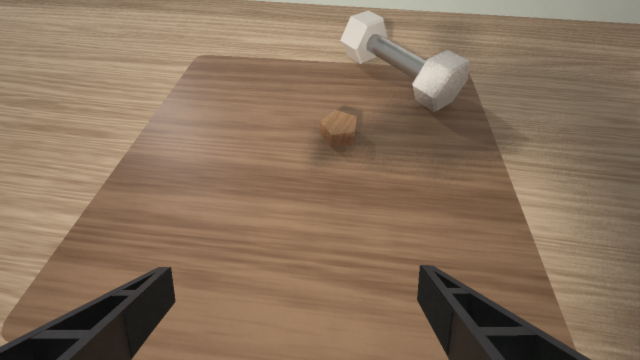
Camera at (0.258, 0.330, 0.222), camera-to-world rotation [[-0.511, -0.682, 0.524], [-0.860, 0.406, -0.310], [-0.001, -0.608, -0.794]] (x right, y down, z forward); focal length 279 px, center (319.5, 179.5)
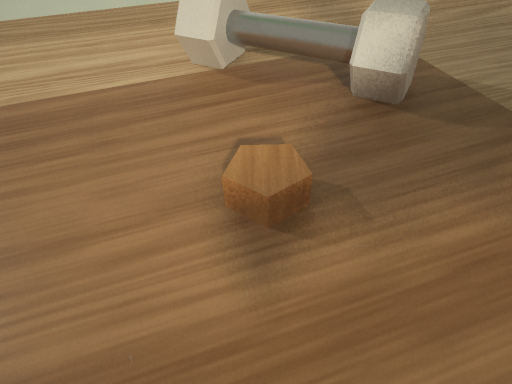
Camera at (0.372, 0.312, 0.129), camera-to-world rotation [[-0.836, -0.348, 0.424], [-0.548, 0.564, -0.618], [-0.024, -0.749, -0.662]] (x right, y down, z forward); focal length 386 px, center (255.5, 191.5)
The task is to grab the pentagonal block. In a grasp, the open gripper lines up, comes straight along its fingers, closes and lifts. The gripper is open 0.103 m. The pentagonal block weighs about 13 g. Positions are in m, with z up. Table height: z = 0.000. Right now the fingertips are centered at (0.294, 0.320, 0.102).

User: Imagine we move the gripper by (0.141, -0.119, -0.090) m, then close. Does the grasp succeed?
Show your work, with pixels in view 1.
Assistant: Open fingertips: (291, 137) and (387, 137)
Their height above the table: 0.012 m
Way in: clear.
The fingers overlap it by 0.008 m from their tips.
Width at the pads: 0.029 m
Once gripped, the pads press on it about 20° from head-on.
Weight: about 13 g
Center of mass: (339, 129)
The pads can hold that.
Answer: Yes
